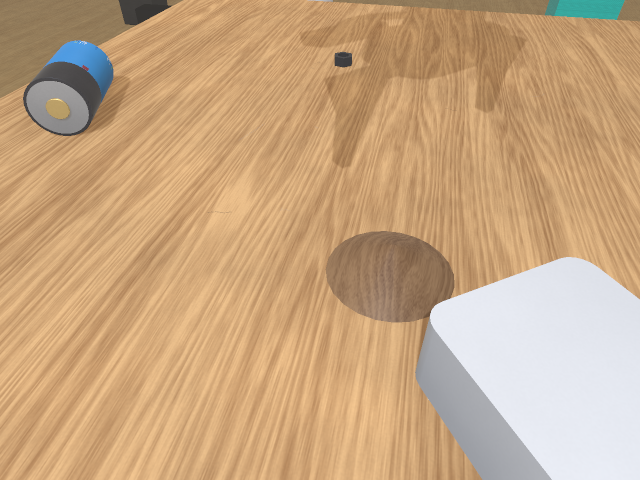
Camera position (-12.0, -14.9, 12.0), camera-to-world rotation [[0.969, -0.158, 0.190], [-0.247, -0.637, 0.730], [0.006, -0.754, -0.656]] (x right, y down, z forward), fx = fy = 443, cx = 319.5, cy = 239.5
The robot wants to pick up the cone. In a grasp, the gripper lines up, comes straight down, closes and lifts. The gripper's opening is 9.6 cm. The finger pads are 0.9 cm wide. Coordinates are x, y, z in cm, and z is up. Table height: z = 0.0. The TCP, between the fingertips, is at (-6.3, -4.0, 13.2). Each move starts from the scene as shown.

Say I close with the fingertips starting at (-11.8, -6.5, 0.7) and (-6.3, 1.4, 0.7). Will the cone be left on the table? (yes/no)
yes

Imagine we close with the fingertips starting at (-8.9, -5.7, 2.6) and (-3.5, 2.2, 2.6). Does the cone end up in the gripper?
No.
